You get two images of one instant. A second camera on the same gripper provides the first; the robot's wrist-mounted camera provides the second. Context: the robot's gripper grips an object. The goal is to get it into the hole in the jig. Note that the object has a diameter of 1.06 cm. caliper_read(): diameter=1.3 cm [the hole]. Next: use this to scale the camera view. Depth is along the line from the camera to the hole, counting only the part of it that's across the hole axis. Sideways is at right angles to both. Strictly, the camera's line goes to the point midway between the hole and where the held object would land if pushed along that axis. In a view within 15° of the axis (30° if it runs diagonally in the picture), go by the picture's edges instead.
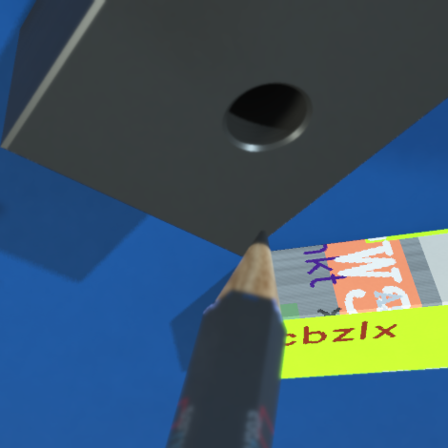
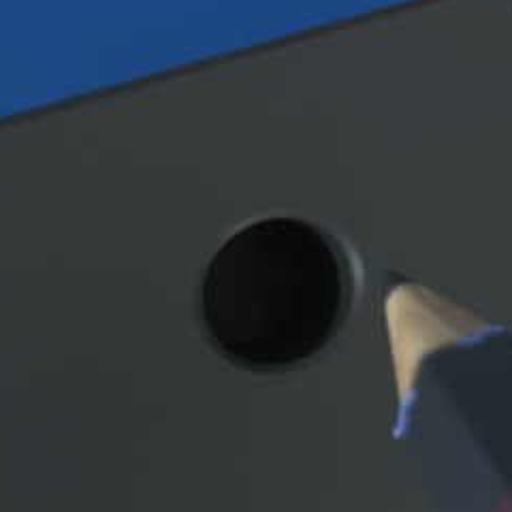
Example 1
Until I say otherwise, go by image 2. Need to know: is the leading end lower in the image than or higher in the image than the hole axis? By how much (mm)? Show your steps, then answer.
Leading end at (389, 276), hole at (281, 290)
Gap along the axis ≈ 23.1 mm
Pushed straight in, it lands at (336, 270)
Its miss has a component of 19.5 px toward the top of the picture
Scale that way ≈ 11.36 px/mm
Offset = 19.5 / 11.36 = 1.7 mm
So: 1.7 mm higher
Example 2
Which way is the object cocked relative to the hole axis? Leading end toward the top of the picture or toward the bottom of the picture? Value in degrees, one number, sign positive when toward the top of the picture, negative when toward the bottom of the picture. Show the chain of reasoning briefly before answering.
Leading end at (389, 276)
20 mm back along its center line: (465, 388)
If it were straight, that would be at (453, 283)
The difference has a component of 106.5 px toward the bottom of the picture
At about 15.59 px/mm, that's 106.5 / 15.59 = 6.8 mm
Its tail end leans asin(6.8 / 20) = 20° that way, so its leading end points toward the top of the picture
So: 20
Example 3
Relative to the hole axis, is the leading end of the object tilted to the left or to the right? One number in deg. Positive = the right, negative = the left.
-4
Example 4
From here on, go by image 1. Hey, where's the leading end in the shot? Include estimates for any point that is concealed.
(263, 233)
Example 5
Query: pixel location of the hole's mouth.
(266, 118)
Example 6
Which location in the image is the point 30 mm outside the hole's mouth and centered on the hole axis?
(294, 248)
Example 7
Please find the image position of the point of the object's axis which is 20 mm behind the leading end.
(246, 311)
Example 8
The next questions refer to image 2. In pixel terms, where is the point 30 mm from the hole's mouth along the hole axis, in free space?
(342, 303)
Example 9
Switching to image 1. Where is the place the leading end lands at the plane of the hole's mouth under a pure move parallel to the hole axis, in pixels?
(245, 138)
